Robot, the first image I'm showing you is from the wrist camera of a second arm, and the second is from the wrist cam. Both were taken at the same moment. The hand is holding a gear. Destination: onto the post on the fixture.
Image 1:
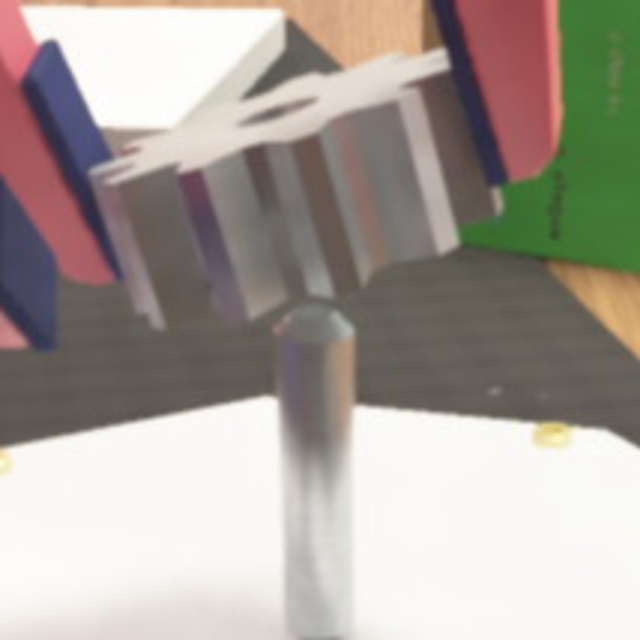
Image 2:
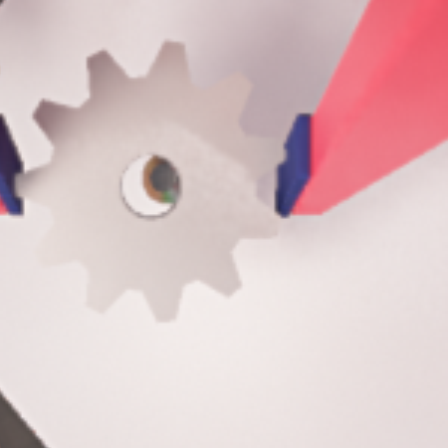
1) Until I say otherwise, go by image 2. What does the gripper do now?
Swing the gear's rear end 16° further from the camera, pivoting on its leading end. Move the gear 1 mm toward the top of the picture. Then slide it straight on.
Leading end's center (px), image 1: (318, 254)
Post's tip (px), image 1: (313, 311)
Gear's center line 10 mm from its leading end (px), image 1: (286, 146)
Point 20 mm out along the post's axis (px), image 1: (309, 86)
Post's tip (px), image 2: (162, 178)
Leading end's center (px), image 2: (151, 185)
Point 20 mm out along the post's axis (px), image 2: (121, 182)
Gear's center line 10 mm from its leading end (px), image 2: (151, 186)
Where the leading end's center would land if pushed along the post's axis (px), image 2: (160, 184)
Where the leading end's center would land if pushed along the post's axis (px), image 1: (319, 309)

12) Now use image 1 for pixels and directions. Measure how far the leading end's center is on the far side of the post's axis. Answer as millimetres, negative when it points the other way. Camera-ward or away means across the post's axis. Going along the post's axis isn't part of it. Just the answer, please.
1

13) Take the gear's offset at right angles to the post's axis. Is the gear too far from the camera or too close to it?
Too far from the camera, by 1 mm.
